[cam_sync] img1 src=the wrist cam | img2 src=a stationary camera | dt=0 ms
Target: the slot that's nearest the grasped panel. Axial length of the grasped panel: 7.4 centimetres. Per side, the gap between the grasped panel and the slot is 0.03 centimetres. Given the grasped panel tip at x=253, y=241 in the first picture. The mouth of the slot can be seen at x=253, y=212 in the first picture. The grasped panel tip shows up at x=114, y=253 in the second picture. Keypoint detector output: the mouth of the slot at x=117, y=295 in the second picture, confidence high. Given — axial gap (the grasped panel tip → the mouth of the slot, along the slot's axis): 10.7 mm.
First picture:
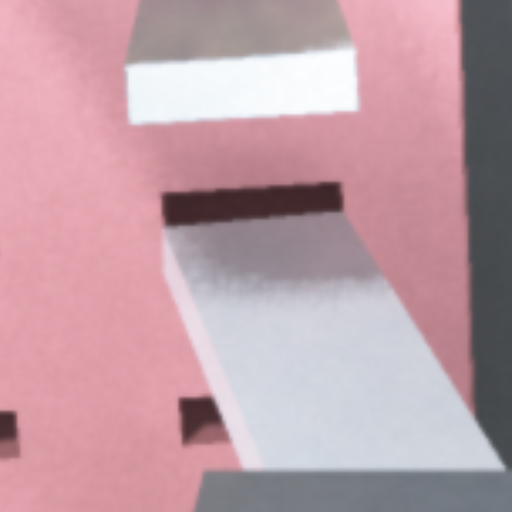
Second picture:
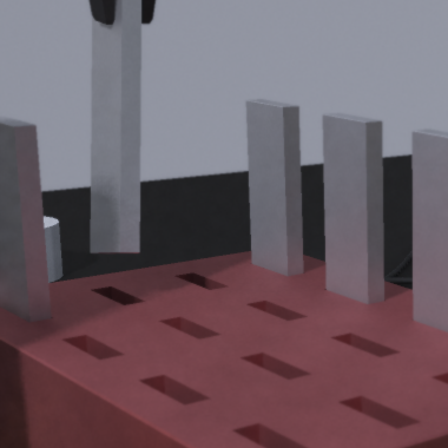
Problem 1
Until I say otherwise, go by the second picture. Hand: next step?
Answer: Tilt the grasped panel's back end 4 degrees left and 14 degrees to the near side, pivoting on its tip. Turn it 2 degrees counterclockwise, as seen from its back end. Then push it straight in.
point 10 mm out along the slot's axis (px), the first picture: x=254, y=240
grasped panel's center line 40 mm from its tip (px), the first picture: x=359, y=445
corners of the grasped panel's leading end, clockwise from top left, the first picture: x=162, y=227, x=342, y=210, x=342, y=254, x=163, y=272
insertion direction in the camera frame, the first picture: [-0.09, -0.31, 0.95]
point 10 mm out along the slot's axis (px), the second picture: x=114, y=256
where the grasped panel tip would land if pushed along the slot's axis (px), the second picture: x=117, y=295
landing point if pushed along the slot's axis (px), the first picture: x=252, y=211
